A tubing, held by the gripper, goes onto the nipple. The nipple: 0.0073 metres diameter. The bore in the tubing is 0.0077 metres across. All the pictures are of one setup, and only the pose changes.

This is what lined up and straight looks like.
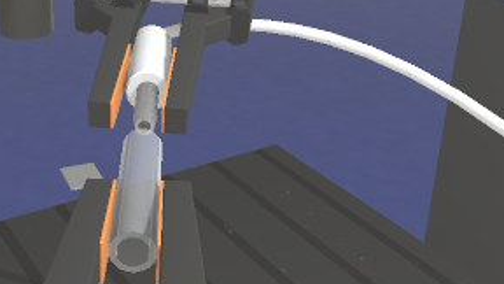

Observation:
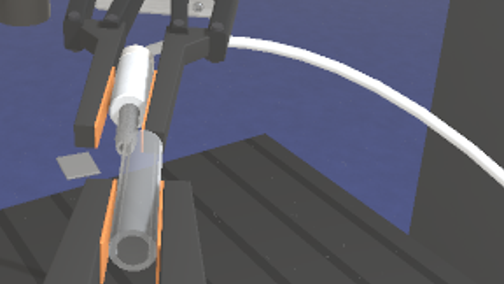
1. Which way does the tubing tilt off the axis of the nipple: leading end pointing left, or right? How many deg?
0 degrees
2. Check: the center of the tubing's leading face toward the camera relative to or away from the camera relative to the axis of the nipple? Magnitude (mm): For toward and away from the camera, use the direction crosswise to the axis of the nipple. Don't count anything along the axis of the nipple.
toward, 18 mm
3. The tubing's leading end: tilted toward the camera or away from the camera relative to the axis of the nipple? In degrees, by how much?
away, 3 degrees
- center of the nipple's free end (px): (125, 148)
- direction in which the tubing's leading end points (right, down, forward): [0.00, -0.38, 0.92]

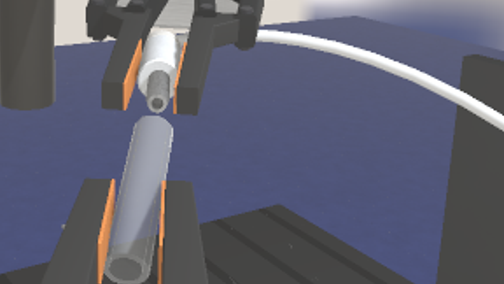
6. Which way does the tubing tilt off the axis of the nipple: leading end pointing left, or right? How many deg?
right, 4 degrees
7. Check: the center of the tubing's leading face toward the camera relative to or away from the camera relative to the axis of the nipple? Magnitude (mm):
away, 1 mm
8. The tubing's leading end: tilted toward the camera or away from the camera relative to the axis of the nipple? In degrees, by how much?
toward, 20 degrees
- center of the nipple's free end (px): (157, 103)
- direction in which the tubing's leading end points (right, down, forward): [0.10, -0.58, 0.81]

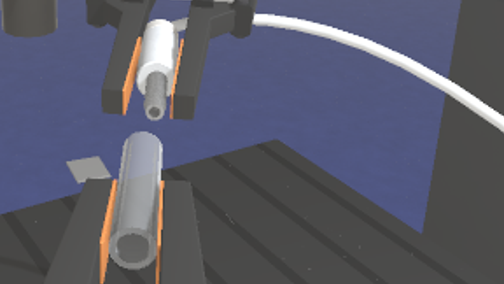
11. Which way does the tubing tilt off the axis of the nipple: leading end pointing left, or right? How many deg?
0 degrees
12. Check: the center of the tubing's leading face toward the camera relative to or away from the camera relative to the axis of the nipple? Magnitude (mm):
toward, 2 mm
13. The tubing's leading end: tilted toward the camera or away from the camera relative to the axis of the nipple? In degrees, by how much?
away, 2 degrees
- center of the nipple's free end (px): (154, 112)
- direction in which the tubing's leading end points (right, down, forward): [0.00, -0.36, 0.93]

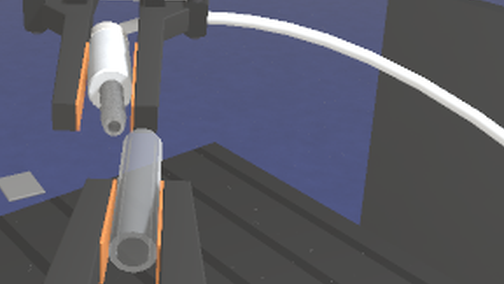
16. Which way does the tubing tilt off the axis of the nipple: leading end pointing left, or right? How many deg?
right, 7 degrees
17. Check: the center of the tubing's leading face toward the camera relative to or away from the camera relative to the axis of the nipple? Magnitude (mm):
away, 6 mm
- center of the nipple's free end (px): (114, 126)
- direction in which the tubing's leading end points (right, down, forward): [0.00, -0.40, 0.92]

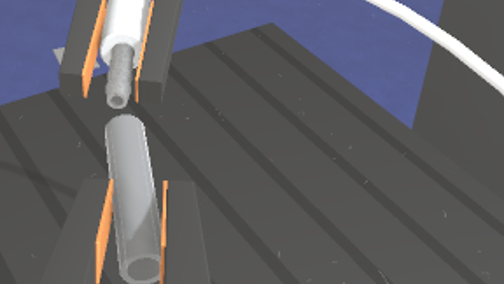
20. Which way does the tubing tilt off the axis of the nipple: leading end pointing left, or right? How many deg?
left, 9 degrees
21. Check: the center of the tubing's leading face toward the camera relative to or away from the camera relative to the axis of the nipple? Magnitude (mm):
away, 2 mm
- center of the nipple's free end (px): (117, 100)
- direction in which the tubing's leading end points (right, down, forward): [-0.15, -0.58, 0.80]

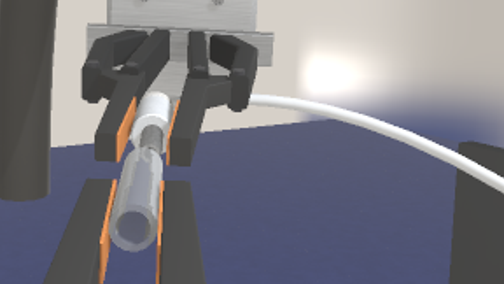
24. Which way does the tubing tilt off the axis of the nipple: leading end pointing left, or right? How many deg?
right, 1 degree
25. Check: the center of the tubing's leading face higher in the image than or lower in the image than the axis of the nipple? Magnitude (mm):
0 mm
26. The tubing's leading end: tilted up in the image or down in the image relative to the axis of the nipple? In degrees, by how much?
up, 1 degree
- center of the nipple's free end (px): (150, 153)
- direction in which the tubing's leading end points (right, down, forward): [0.00, -0.16, 0.99]

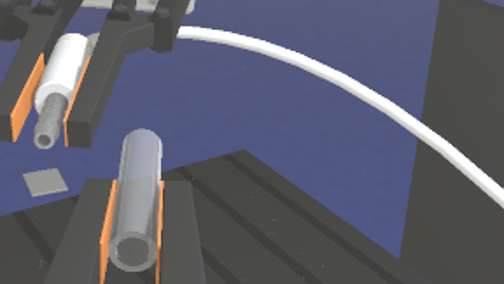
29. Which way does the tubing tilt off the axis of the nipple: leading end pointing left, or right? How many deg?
0 degrees
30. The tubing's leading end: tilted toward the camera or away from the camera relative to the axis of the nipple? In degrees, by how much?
0 degrees
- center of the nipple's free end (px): (44, 140)
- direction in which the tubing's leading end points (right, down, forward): [0.00, -0.39, 0.92]
